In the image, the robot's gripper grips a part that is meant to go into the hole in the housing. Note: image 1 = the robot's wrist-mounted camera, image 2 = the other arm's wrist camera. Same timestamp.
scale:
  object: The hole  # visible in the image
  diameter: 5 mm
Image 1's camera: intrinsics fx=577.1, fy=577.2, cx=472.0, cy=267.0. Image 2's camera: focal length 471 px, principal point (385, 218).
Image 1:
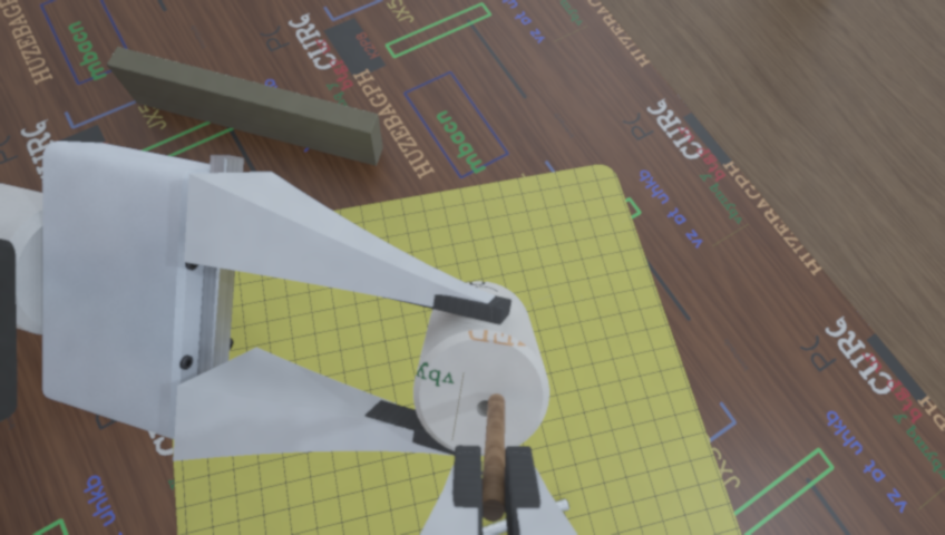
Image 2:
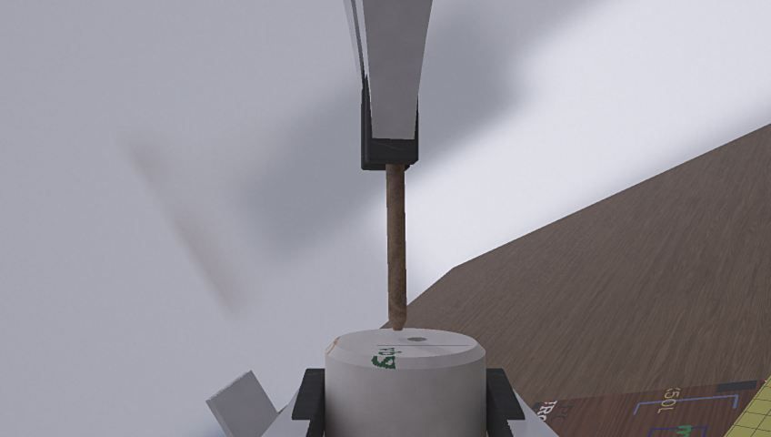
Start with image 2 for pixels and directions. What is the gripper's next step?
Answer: Tilt the part's rear end 3° further from the camera, pivoting on its leading end. Shift the part 5 mm to the right and 2 mm nearer to the camera. Then push it straight in.
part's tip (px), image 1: (496, 397)
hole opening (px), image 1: (485, 408)
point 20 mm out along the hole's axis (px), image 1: (486, 445)
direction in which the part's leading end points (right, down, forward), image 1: [0.06, -0.19, 0.98]
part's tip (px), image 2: (397, 329)
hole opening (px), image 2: (417, 339)
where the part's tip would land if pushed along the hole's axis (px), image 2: (397, 337)
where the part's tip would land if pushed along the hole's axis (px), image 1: (496, 394)
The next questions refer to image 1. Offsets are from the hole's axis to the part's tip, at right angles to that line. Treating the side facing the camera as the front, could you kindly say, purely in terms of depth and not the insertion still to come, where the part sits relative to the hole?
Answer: In front of it
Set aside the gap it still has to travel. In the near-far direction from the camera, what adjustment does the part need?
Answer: Move it farther from the camera.
